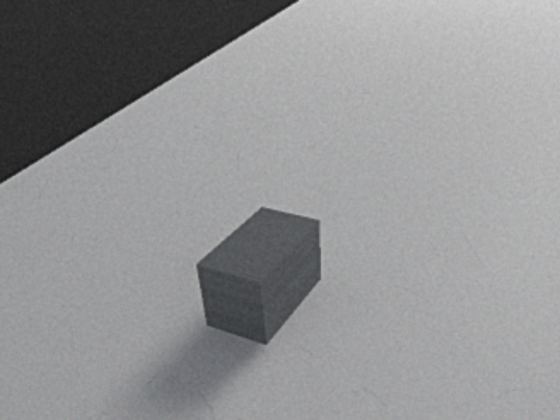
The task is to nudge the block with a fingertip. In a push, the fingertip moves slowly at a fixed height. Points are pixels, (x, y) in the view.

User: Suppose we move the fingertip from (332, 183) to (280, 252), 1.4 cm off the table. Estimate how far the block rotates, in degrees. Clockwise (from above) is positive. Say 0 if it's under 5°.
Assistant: 0
